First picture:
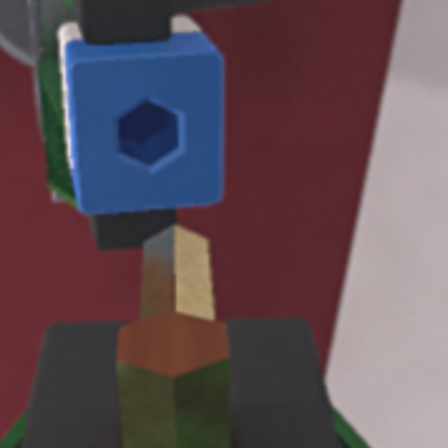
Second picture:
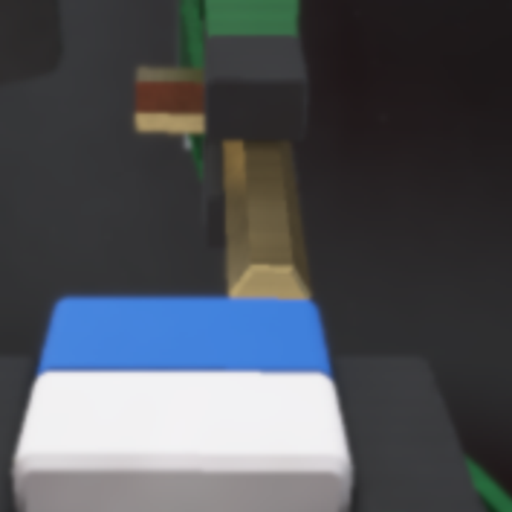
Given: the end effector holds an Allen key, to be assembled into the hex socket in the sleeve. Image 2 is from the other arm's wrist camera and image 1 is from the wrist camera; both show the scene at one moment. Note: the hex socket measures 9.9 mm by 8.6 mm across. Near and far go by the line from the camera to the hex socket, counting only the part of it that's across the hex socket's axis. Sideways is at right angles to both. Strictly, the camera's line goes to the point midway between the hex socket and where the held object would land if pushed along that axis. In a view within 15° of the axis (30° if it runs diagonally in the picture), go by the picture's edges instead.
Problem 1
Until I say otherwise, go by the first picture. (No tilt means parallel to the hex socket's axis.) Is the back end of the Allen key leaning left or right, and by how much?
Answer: Left, 8.6°
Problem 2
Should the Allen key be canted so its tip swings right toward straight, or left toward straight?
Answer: Left
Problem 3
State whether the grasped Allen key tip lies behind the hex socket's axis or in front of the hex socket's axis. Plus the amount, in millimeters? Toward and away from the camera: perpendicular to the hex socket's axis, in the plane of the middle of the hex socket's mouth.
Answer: Behind, 8.5 mm
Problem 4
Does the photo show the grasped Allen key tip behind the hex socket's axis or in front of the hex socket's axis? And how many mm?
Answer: Behind, 8.5 mm
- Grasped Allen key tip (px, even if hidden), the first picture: [176, 255]
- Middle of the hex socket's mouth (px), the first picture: [149, 135]
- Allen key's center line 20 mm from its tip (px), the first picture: [177, 338]
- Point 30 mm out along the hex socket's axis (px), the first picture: [186, 219]
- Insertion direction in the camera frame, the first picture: [-0.16, -0.43, 0.89]
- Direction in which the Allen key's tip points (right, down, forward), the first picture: [0.00, -0.44, 0.90]
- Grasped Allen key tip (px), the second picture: [270, 298]
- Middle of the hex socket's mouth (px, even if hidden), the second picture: [186, 401]
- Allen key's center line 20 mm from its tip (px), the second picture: [261, 202]
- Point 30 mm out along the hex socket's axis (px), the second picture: [189, 261]
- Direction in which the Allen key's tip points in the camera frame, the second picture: [-0.01, 0.58, -0.82]
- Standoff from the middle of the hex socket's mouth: 21.0 mm
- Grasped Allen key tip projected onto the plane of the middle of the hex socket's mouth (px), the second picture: [283, 403]
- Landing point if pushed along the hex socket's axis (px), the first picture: [152, 193]
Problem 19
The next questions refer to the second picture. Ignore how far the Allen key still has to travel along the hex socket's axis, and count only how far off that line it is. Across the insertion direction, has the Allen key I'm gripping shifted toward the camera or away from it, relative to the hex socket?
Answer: It has shifted away from the camera.
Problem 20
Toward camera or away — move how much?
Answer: 0.7 mm toward the camera.
